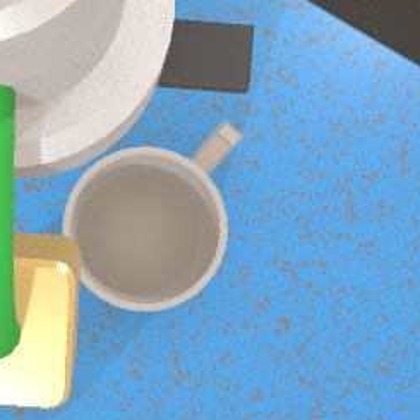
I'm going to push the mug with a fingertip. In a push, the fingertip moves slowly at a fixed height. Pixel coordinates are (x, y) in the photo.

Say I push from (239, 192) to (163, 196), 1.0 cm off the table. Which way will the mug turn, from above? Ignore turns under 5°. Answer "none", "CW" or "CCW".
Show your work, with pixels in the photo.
In the photo, it goes mostly left.
The center of mass is at (148, 223).
The push's line passes above the center of mass.
Pushing left, above the center of mass, turns it counterclockwise.
Answer: CCW
